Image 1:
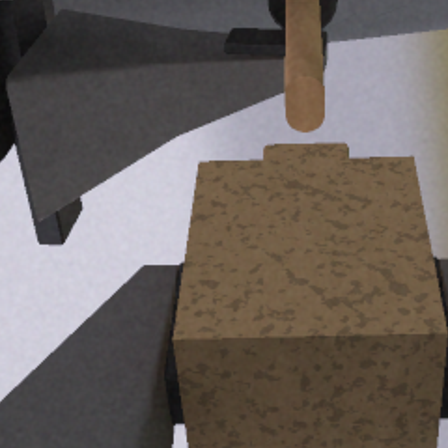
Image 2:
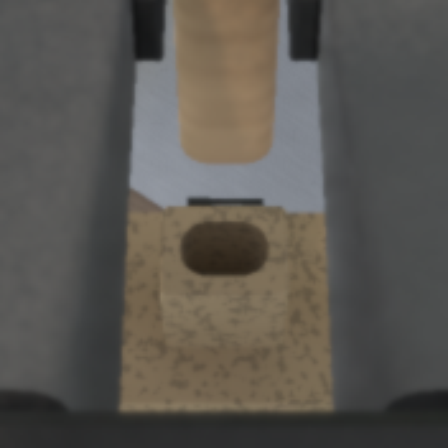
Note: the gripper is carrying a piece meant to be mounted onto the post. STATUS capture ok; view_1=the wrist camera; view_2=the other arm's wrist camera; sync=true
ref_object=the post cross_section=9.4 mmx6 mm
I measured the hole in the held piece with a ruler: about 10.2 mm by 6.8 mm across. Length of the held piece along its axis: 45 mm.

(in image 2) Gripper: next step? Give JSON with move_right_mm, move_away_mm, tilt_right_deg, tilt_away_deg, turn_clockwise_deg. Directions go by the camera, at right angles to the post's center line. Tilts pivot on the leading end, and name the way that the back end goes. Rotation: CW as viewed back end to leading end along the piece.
{"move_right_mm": 0.2, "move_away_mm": 0.0, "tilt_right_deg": 0, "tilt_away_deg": 0, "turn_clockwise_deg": 0}
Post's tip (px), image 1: [304, 104]
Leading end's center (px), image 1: [306, 189]
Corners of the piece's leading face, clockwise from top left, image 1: [263, 143], [348, 141], [347, 233], [268, 235]
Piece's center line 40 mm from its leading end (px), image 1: [311, 403]
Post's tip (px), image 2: [226, 137]
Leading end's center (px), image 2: [224, 248]
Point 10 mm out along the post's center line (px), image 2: [226, 188]
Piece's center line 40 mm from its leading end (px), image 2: [224, 387]
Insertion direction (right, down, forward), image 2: [0.00, -0.68, -0.74]
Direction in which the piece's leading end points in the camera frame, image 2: [0.00, -0.68, -0.74]
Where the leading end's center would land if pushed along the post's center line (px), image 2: [224, 137]
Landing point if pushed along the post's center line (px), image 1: [305, 106]
